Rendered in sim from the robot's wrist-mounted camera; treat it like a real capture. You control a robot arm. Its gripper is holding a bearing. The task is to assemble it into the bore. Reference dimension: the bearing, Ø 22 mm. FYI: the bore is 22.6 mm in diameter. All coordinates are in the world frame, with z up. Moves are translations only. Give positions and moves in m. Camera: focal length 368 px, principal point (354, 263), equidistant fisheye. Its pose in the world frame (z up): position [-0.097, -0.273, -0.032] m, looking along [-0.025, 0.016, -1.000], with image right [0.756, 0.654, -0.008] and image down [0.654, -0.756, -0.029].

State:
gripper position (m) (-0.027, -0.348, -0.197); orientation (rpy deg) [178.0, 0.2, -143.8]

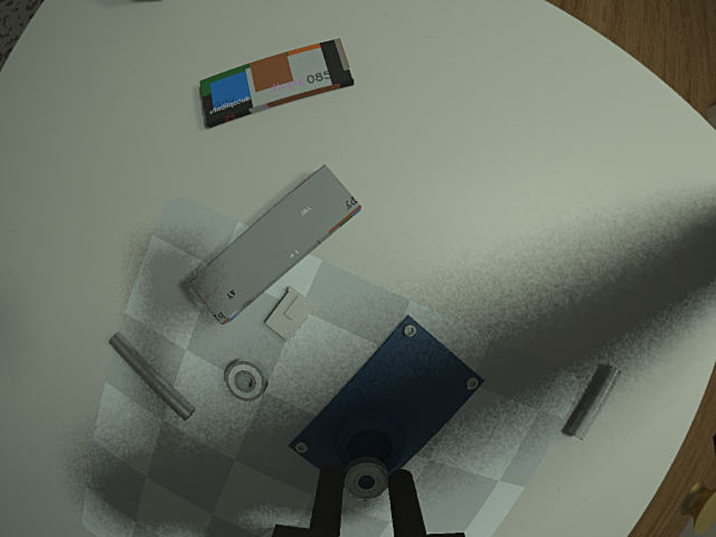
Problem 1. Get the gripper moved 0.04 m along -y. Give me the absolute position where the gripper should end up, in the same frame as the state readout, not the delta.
(-0.027, -0.388, -0.197)
